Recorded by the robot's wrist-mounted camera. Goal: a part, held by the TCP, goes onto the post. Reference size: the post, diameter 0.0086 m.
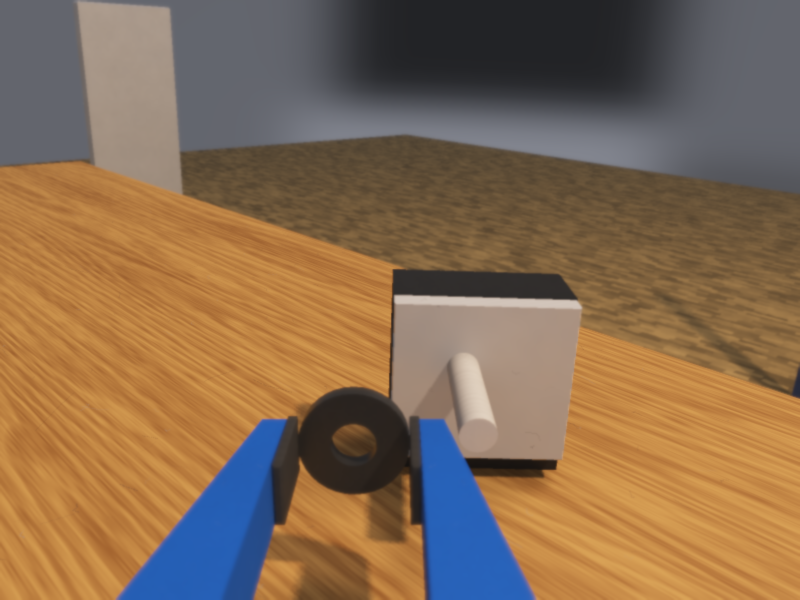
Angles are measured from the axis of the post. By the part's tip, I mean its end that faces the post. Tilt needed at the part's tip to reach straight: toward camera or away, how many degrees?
Toward, 3.2°

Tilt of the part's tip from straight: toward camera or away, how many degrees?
Away, 3.2°

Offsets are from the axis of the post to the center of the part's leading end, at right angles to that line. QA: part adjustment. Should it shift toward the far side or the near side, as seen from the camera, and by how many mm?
Far side, 2.4 mm

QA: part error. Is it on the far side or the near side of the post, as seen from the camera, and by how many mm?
Near side, 2.4 mm

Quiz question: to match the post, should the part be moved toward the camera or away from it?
Away from it

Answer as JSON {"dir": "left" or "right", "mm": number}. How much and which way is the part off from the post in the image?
{"dir": "left", "mm": 27.1}
